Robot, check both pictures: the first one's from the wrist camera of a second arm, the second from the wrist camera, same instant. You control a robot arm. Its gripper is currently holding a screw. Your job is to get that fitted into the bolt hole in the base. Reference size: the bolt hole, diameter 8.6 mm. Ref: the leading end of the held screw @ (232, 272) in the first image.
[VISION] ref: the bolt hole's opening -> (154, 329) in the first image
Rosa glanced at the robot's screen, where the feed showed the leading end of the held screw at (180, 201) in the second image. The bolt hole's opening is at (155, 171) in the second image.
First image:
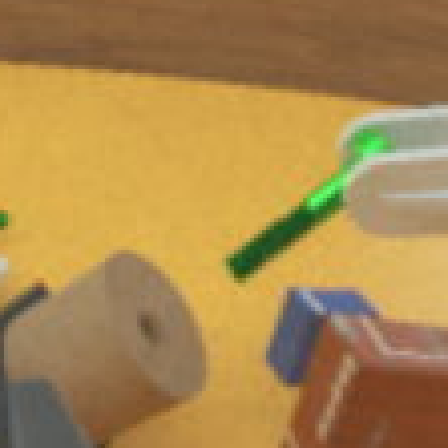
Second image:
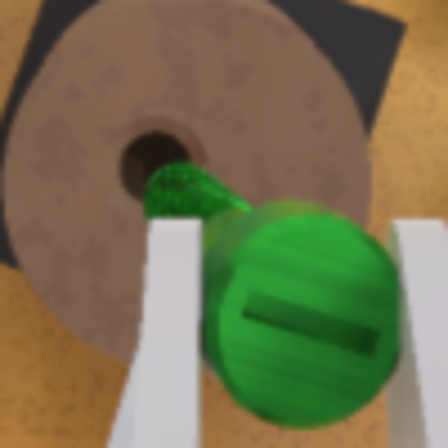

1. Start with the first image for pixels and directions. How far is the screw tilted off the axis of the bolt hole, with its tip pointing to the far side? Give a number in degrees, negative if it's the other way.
-9

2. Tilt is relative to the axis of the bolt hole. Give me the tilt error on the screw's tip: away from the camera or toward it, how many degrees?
Toward the camera, 9°

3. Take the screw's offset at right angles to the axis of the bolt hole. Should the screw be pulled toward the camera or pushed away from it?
pulled

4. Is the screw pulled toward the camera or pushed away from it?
pushed

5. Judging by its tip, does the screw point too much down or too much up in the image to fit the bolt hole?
down

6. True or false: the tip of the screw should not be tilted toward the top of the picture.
False
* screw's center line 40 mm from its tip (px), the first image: (363, 172)
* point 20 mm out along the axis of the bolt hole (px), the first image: (217, 292)
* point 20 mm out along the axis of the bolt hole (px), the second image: (155, 204)
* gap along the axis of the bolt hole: 25.6 mm
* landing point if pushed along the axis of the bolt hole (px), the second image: (177, 159)
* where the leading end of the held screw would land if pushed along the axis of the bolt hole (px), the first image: (151, 319)

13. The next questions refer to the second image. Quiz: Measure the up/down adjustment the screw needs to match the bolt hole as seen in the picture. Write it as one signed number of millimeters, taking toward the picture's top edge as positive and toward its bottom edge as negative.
-1.3 mm

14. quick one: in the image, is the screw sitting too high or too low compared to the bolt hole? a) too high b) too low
a
